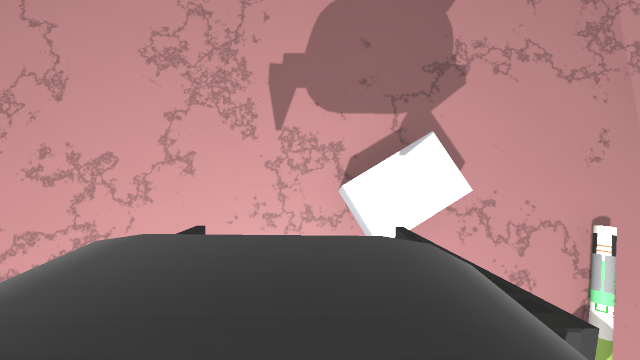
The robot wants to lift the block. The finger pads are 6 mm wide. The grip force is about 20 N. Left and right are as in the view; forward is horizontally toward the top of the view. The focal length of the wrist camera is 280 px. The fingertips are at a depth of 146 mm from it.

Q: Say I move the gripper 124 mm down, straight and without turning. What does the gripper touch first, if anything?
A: The block
